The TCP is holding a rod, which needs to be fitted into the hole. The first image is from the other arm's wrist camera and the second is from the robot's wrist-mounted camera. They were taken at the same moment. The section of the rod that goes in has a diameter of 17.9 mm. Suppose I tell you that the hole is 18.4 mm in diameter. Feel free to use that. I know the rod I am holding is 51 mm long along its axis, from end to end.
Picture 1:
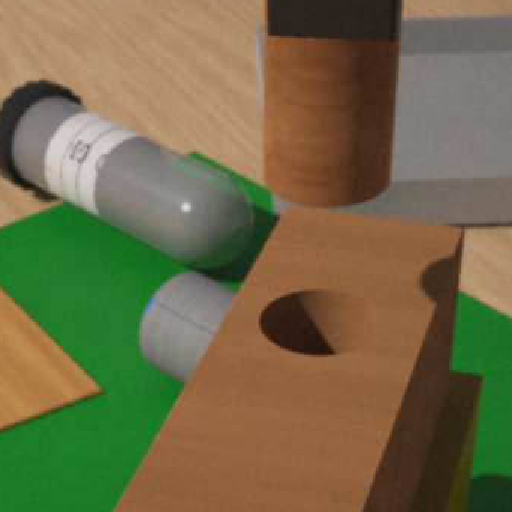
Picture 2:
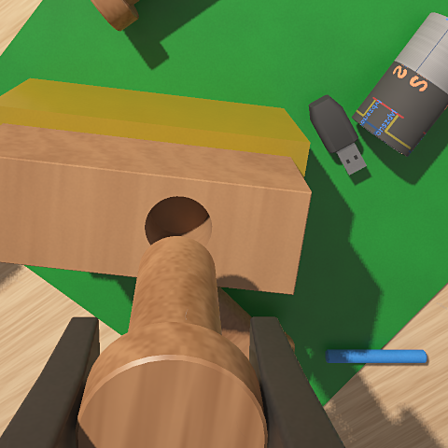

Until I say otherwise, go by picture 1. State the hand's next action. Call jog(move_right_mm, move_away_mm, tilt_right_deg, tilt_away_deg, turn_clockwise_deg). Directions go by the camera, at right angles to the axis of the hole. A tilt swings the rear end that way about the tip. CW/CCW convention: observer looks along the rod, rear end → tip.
jog(-0.2, 0.0, 0, 0, 0)
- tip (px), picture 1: [326, 176]
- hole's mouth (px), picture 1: [319, 321]
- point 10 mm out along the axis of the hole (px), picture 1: [321, 264]
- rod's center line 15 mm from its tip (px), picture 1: [330, 75]
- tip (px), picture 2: [177, 271]
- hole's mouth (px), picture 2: [178, 228]
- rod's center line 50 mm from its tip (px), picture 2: [171, 435]
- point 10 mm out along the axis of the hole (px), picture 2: [177, 244]
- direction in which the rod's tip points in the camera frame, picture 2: [0.00, -0.22, 0.98]
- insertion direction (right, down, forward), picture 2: [0.00, -0.22, 0.98]
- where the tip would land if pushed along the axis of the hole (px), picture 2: [178, 228]
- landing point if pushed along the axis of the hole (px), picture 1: [321, 321]
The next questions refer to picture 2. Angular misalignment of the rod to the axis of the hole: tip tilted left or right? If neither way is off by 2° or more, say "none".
none
